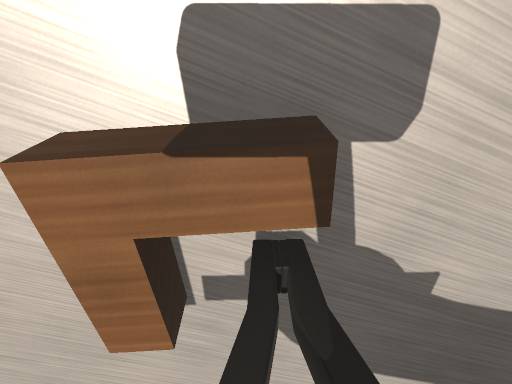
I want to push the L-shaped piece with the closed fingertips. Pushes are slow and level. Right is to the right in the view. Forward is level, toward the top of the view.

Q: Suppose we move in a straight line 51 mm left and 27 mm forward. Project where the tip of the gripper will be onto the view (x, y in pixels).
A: [128, 192]

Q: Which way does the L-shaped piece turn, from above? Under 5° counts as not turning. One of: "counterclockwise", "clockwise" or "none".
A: none
